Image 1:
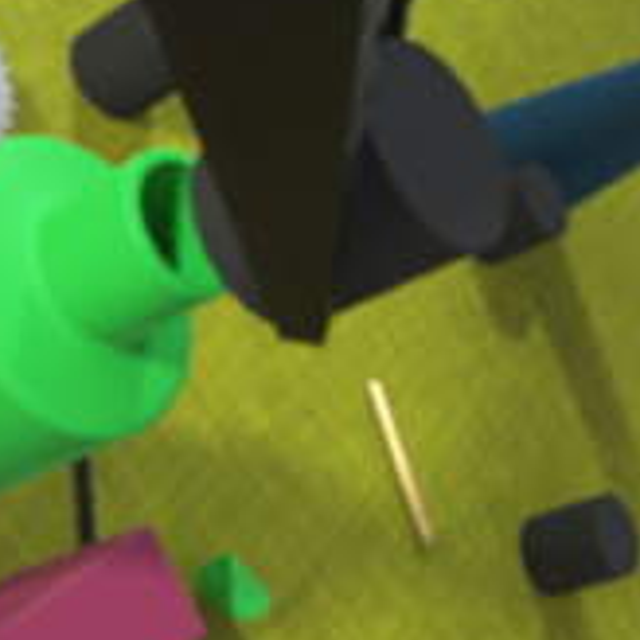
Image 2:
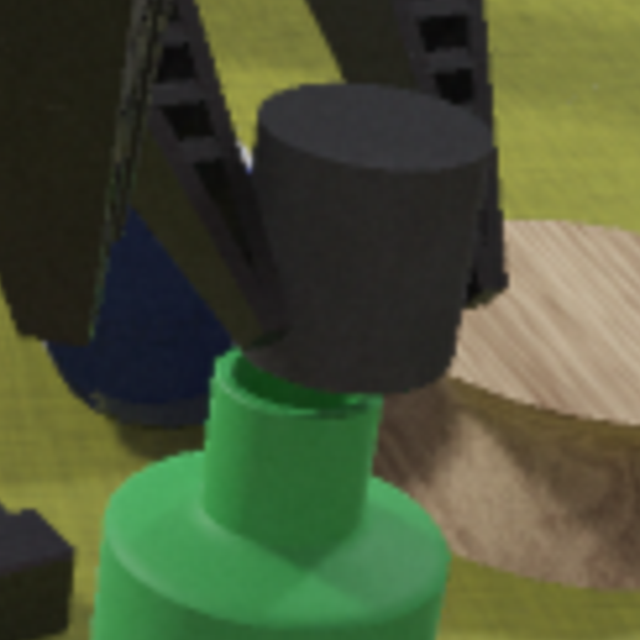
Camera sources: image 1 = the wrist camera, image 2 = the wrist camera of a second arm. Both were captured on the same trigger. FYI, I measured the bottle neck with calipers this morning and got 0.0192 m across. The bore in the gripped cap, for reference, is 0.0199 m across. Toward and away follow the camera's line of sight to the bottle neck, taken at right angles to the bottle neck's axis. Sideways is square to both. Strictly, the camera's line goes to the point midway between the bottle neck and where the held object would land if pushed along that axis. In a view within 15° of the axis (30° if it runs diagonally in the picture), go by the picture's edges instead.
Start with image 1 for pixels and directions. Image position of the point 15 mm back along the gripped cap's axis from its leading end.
(363, 179)
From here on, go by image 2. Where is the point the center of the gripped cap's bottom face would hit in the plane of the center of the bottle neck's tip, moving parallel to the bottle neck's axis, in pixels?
(332, 399)
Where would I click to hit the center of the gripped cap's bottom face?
(341, 344)
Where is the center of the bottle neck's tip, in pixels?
(299, 377)
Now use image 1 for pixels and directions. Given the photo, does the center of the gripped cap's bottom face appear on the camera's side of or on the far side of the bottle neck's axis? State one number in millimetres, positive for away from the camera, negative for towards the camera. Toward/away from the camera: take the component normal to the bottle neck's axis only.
3
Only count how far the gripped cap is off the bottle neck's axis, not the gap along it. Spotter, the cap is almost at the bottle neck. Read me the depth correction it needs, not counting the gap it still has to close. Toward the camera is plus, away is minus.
+3 mm
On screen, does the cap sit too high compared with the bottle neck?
No
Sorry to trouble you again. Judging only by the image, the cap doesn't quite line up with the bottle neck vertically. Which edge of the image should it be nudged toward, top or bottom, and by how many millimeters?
Top, 5 mm
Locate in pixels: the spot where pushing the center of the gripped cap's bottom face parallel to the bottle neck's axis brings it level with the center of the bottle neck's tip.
(223, 251)
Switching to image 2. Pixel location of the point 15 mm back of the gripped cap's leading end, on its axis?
(360, 218)
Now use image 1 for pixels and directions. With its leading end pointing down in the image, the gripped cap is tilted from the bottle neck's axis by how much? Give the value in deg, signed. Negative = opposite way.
0
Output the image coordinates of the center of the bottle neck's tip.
(189, 221)
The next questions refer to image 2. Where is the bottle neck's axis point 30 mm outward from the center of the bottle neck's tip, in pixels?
(336, 126)
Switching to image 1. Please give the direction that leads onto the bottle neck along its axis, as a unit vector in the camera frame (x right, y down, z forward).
[-0.75, 0.31, 0.58]
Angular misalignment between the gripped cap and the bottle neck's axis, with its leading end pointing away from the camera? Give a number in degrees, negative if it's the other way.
0
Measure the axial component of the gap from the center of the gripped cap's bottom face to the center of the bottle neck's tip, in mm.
7
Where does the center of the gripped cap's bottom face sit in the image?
(265, 230)
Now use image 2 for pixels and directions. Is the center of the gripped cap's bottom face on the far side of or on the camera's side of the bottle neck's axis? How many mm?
4 mm to the camera's side
